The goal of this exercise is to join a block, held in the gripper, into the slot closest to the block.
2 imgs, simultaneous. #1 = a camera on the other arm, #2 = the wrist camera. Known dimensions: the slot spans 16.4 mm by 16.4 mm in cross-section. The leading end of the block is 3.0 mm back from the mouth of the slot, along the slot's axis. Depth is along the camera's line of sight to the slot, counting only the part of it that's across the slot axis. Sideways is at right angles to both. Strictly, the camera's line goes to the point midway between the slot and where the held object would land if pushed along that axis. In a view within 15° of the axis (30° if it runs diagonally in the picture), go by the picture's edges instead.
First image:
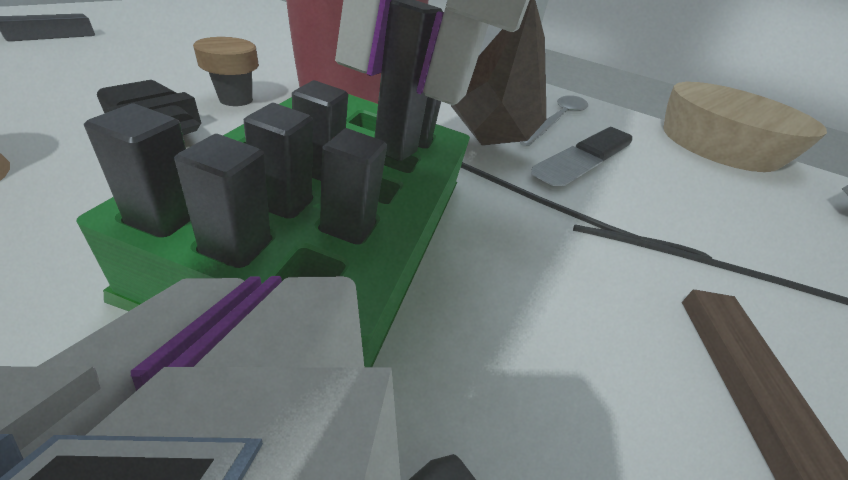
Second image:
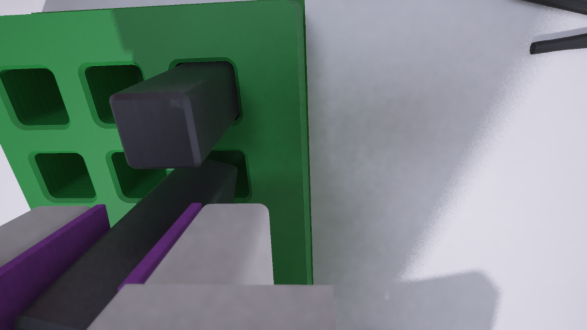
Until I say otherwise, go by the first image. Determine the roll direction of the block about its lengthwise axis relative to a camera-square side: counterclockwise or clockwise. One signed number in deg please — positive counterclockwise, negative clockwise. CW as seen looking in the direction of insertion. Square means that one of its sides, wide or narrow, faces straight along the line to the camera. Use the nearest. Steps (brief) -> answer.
Across its tip, its midline runs from [383, 145] to [407, 156]
Square to the camera, that would run from [380, 148] to [409, 153]
So it's rolled about 30° clockwise
=> -30
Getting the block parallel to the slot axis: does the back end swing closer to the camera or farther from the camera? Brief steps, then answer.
If it were straight, the block would be seen about 60° from end-on
It's seen about 63° from end-on
Its back end leans 63 - 60 = 3° farther from the camera, so its tip points closer to the camera
=> Closer
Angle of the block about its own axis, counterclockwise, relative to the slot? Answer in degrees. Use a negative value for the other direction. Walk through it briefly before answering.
Across its tip, its midline runs from [383, 145] to [407, 156]
Matched to the slot, that would run from [381, 146] to [409, 155]
So it's rolled about 14° clockwise
=> -14
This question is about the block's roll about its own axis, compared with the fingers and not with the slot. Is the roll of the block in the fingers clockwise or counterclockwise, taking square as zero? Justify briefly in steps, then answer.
Across its tip, its midline runs from [383, 145] to [407, 156]
Square in the fingers, that would run from [381, 147] to [409, 155]
So it's rolled about 14° clockwise
=> Clockwise
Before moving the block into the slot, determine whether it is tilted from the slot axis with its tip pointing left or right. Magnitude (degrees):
1 degree right
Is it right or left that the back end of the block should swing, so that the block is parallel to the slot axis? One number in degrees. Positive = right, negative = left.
1
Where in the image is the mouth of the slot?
[398, 158]
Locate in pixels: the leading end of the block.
[395, 151]
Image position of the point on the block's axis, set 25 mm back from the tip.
[403, 96]
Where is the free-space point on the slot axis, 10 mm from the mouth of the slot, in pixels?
[401, 138]
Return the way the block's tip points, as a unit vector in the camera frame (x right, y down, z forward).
[-0.19, 0.77, 0.61]
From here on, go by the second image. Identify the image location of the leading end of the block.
[210, 181]
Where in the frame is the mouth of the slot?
[219, 176]
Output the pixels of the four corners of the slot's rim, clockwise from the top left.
[188, 152], [243, 151], [249, 200], [198, 200]
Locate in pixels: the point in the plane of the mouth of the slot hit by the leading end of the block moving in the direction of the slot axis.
[213, 177]
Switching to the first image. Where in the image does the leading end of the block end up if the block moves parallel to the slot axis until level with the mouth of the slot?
[394, 157]
